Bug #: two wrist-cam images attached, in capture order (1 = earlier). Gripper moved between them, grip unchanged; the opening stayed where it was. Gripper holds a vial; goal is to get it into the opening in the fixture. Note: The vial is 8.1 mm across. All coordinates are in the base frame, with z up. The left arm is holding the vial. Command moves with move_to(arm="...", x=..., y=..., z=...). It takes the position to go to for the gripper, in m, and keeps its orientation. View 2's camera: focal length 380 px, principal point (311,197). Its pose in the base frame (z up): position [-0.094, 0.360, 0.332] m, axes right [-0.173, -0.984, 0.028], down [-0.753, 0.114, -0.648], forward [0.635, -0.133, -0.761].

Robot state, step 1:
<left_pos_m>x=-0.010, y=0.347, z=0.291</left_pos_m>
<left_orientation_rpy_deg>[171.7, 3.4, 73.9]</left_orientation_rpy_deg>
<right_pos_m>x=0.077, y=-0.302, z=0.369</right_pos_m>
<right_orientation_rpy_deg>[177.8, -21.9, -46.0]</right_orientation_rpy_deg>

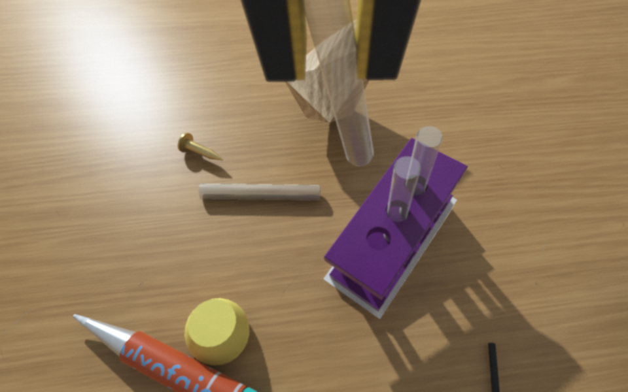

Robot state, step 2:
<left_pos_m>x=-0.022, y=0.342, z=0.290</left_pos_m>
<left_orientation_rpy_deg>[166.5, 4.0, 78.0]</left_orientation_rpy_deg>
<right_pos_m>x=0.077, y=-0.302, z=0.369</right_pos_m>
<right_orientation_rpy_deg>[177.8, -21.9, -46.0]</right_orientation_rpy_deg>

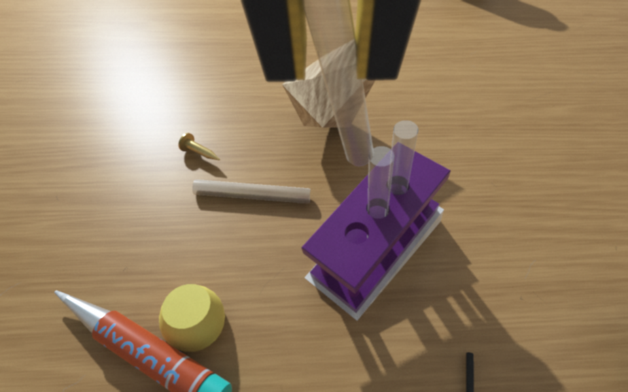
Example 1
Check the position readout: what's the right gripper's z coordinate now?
0.369 m

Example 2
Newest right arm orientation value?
[177.8, -21.9, -46.0]

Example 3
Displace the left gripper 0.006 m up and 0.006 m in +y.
move_to(arm="left", x=-0.022, y=0.348, z=0.296)
